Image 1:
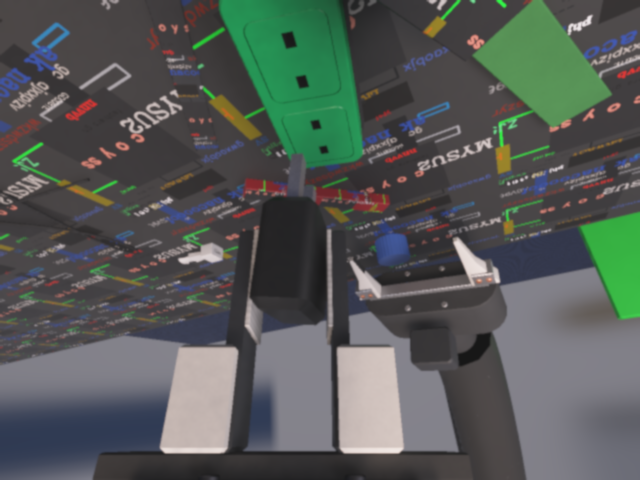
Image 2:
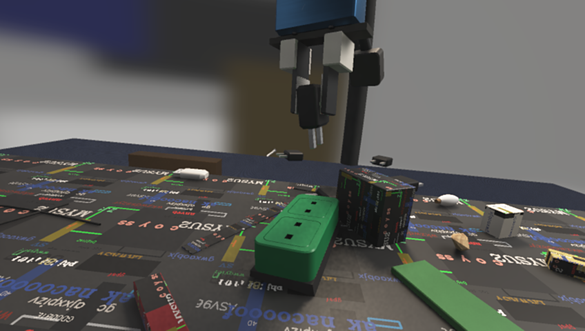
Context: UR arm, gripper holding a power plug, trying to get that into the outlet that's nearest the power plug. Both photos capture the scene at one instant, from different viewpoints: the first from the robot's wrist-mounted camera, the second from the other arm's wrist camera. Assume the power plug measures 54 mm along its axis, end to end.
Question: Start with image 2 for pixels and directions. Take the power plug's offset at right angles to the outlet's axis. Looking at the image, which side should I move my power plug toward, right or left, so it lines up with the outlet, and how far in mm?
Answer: Left, 3.8 mm
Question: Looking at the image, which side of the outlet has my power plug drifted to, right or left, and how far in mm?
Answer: Right, 3.8 mm
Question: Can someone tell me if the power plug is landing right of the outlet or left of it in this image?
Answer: It's landing right of it.
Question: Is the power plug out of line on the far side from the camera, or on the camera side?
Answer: On the camera side, 2.0 mm.
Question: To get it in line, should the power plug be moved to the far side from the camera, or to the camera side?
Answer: To the far side from the camera, 2.0 mm.
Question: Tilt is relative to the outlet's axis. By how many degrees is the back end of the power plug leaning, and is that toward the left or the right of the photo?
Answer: 6°, toward the left.
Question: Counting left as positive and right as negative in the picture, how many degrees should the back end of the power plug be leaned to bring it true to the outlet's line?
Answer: -6°
